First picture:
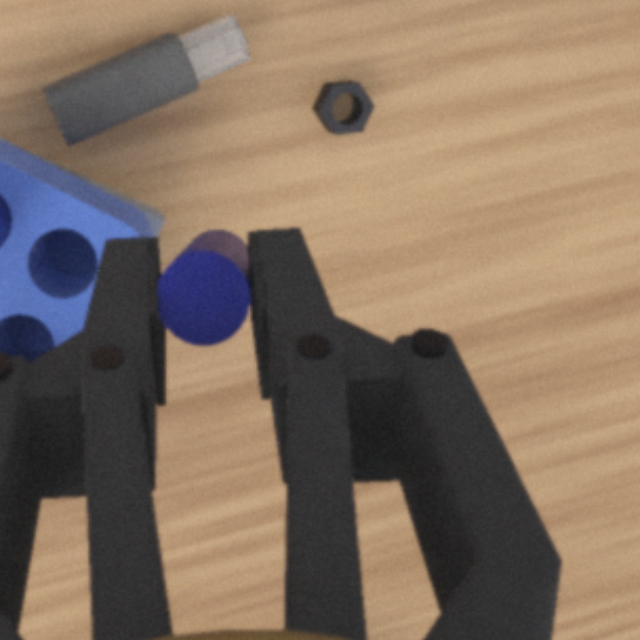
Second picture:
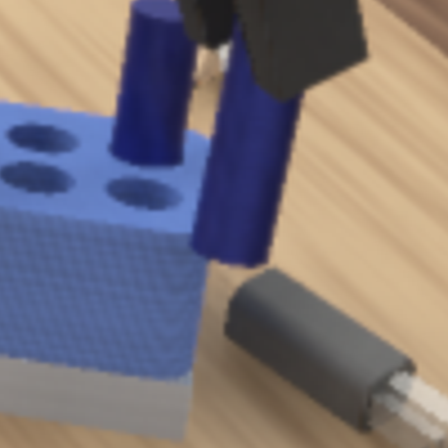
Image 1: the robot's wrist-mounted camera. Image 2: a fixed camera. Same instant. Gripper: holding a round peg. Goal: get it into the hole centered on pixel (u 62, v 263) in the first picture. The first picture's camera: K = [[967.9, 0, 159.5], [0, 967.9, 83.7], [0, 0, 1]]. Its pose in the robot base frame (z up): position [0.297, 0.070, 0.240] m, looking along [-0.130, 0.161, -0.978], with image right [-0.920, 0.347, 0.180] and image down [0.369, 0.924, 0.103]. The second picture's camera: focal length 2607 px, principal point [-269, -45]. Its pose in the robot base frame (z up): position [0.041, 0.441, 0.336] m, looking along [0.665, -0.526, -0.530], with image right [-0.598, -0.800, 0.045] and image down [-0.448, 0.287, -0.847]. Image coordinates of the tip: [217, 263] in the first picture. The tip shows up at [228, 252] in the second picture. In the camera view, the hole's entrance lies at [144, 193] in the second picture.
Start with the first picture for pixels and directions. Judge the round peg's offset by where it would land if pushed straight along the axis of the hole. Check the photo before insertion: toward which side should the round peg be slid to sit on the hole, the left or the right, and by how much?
The left, 32.9 mm
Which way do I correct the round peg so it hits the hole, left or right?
left
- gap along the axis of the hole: 3.1 mm
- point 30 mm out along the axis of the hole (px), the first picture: [40, 293]
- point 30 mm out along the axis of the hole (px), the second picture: [166, 46]
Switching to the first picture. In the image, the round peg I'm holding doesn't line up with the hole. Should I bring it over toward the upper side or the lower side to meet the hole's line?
lower
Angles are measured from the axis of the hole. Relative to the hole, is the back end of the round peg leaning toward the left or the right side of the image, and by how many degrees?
Toward the left side, 4 degrees
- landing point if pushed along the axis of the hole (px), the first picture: [217, 260]
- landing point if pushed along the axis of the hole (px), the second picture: [226, 268]
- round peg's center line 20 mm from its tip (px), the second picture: [251, 146]
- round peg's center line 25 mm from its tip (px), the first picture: [212, 276]
